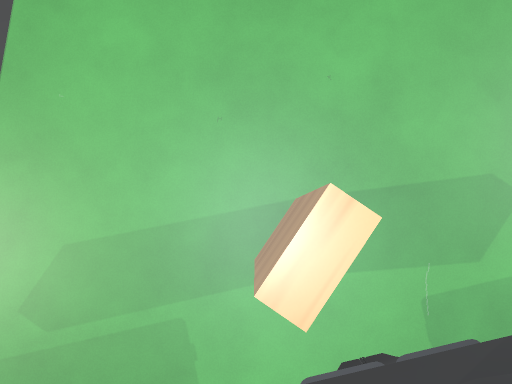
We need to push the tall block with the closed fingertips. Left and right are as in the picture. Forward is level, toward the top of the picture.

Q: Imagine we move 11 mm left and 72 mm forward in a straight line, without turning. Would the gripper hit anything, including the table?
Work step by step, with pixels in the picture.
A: Path of the gripper's tip: (363, 365) to (331, 167)
Height above the table: 78 mm to 78 mm
After 16 mm, a finger hits the tall block at (306, 329).
Answer: Yes
